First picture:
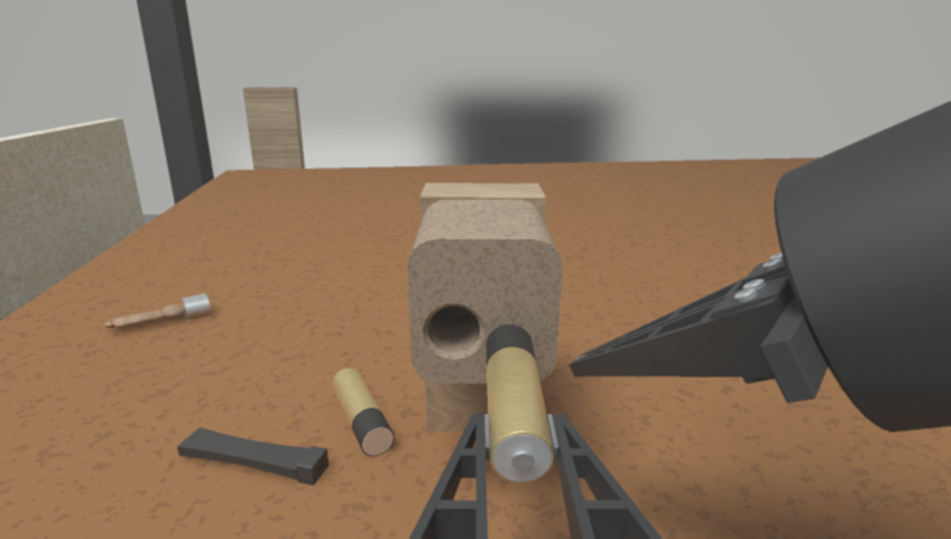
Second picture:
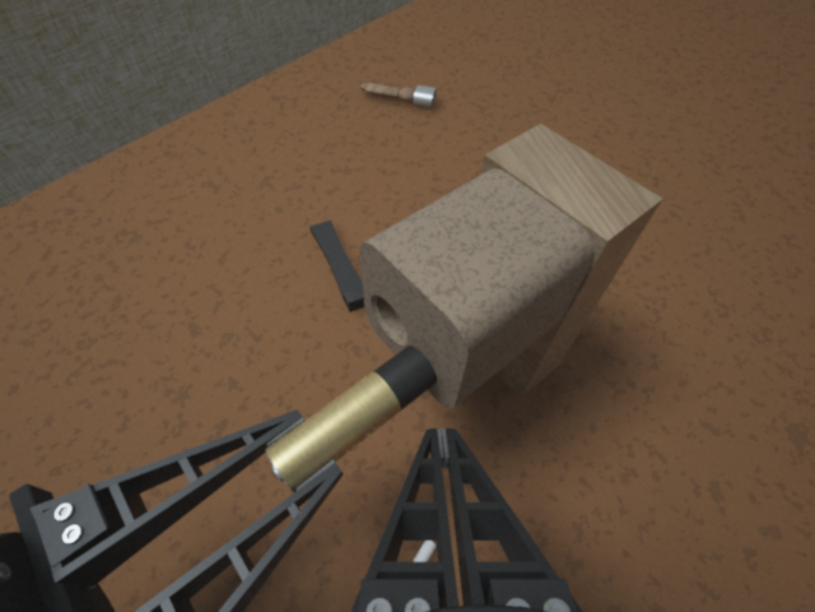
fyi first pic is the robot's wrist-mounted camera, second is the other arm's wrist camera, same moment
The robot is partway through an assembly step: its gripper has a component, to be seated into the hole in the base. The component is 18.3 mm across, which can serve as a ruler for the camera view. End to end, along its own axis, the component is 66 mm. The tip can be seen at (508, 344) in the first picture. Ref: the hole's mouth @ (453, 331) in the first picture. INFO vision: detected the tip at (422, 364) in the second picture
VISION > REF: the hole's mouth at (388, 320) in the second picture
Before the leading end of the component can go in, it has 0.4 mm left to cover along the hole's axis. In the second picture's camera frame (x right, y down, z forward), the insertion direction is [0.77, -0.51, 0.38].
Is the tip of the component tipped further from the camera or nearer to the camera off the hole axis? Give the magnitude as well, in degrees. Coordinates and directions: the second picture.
nearer, 1 deg
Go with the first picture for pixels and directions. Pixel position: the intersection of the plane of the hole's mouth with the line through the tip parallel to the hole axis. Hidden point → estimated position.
(508, 344)
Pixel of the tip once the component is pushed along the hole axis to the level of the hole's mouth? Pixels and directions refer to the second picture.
(423, 363)
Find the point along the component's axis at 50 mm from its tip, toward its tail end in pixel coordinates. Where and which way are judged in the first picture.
(518, 425)
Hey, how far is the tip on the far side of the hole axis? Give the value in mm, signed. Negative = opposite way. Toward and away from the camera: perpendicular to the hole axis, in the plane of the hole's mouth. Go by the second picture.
-4.0
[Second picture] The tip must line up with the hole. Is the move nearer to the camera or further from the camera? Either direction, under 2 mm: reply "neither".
further
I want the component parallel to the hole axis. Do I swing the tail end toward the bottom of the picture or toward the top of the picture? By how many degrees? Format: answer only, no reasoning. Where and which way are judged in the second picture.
up, 1 deg
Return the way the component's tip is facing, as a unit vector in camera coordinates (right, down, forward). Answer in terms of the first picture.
[0.00, -0.37, 0.93]
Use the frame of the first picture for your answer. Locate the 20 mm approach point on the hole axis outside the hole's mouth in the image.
(451, 357)
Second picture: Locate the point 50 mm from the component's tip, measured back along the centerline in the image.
(316, 444)
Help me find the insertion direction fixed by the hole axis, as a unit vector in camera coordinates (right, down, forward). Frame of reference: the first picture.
[0.00, -0.34, 0.94]
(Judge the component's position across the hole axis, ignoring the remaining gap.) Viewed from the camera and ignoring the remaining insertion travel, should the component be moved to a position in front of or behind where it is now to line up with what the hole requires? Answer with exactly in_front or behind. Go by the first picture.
in_front
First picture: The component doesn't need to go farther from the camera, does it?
No, it doesn't.
